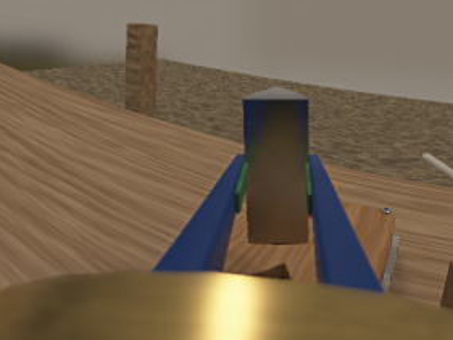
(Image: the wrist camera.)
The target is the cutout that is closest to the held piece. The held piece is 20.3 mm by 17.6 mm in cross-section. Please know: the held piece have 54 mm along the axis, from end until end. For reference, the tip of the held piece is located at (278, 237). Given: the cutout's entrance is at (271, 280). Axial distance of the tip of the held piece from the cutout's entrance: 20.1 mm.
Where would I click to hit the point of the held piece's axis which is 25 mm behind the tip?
(277, 174)
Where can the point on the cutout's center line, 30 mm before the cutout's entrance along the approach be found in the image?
(275, 212)
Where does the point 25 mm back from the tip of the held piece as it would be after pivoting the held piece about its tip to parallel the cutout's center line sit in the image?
(282, 174)
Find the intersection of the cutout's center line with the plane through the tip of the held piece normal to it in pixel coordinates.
(274, 236)
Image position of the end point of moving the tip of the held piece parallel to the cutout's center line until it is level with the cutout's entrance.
(276, 282)
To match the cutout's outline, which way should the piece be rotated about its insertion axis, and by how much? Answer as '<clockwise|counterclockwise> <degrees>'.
clockwise 18
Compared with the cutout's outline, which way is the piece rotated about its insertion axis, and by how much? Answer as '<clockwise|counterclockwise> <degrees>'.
counterclockwise 18
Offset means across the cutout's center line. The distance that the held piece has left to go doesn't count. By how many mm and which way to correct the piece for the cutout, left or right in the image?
2 mm left
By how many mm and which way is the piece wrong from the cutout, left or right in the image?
2 mm right
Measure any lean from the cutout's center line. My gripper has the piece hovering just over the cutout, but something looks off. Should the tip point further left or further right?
Further left.
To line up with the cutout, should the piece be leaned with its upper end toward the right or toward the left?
Its upper end should be leaned toward the right.
